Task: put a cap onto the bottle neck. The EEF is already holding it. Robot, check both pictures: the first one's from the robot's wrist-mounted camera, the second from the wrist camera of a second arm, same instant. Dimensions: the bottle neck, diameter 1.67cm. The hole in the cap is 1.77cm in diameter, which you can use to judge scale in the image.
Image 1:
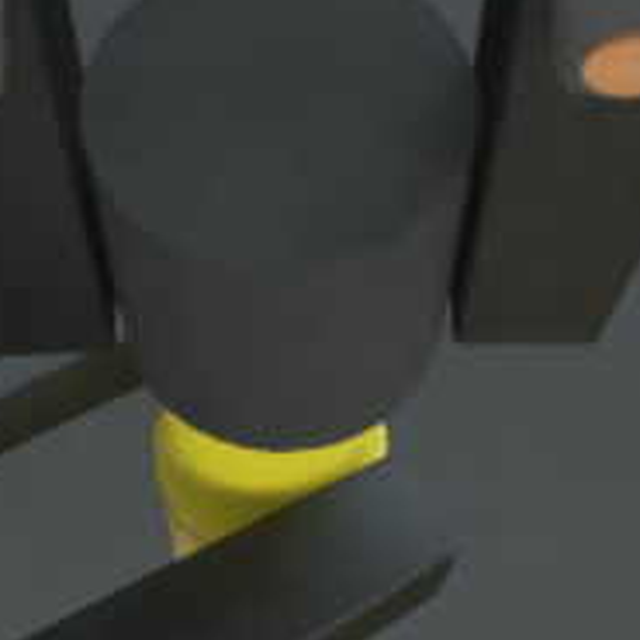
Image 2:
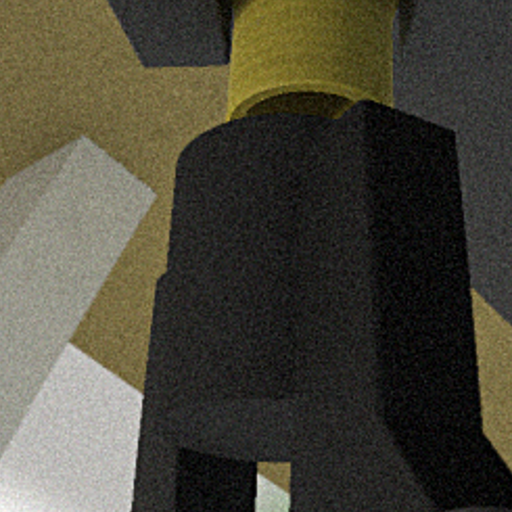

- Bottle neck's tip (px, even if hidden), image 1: (265, 328)
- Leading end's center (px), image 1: (283, 309)
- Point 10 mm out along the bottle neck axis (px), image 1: (261, 261)
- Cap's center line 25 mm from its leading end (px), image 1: (279, 106)
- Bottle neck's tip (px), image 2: (309, 130)
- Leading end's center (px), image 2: (292, 174)
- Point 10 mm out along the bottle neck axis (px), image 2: (306, 219)
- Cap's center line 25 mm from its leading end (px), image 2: (282, 425)
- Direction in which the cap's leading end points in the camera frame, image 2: [0.03, -0.94, 0.35]
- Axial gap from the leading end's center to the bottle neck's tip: 5 mm
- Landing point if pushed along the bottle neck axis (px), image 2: (294, 133)
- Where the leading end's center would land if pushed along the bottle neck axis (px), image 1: (284, 339)

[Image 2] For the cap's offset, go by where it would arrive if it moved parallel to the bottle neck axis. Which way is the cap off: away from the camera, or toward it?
away

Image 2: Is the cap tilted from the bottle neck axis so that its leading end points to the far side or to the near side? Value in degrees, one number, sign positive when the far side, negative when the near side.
0

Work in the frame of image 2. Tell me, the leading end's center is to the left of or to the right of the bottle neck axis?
Left

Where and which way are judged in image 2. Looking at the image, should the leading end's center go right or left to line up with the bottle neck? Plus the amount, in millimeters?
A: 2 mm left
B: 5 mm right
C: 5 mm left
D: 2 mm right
D
